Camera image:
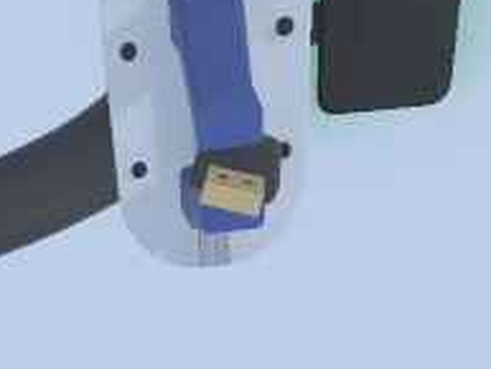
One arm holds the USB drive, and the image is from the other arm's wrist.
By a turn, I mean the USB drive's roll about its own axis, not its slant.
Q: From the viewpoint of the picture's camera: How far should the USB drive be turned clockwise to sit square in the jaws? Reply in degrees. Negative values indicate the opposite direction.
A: -18

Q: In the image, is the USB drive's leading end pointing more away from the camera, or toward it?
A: Toward

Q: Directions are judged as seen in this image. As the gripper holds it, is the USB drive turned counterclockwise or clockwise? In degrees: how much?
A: Clockwise, 18 degrees
